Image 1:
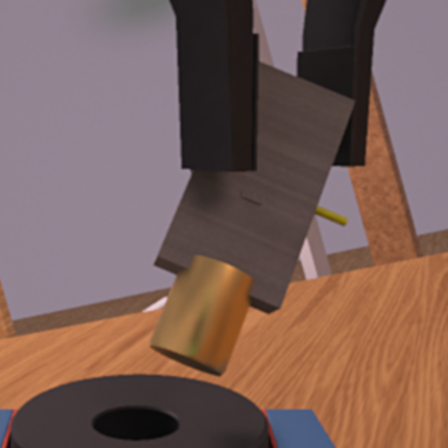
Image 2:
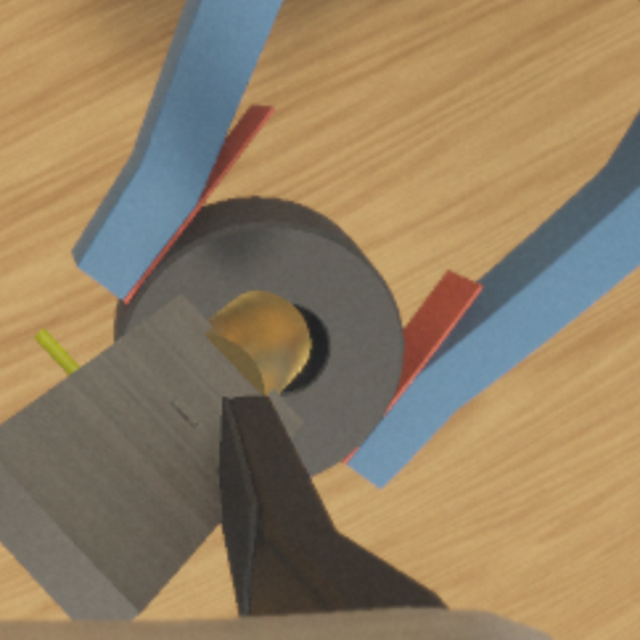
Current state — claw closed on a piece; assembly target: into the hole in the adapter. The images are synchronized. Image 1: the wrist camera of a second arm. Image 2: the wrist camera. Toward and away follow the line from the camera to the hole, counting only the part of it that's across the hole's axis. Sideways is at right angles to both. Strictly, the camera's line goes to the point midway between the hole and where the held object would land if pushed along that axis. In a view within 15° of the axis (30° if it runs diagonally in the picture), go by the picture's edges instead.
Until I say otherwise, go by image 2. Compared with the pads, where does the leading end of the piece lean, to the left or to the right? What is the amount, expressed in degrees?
31.7° right

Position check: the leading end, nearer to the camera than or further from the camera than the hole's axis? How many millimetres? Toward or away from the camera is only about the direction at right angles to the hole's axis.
9.7 mm nearer

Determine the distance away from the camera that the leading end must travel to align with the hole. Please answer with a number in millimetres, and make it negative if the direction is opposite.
+9.7

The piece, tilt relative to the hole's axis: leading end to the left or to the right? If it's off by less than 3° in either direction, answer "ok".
right

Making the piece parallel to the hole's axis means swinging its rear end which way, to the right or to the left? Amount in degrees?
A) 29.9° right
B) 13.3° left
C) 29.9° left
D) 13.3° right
A
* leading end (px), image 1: [185, 361]
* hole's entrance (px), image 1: [136, 422]
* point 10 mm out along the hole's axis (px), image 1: [136, 371]
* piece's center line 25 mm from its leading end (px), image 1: [232, 241]
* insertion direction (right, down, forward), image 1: [0.00, 0.99, 0.10]
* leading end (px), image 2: [266, 335]
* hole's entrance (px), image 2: [281, 350]
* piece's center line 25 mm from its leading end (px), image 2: [193, 404]
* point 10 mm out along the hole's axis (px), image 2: [291, 375]
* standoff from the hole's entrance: 13.1 mm
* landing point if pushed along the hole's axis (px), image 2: [253, 305]
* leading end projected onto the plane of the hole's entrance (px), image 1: [185, 428]

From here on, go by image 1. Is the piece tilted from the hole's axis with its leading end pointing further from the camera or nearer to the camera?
nearer

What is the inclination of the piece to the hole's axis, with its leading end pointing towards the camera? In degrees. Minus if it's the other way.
+23.7

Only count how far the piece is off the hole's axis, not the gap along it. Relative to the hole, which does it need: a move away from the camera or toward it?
away

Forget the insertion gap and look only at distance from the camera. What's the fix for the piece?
Move it away from the camera.
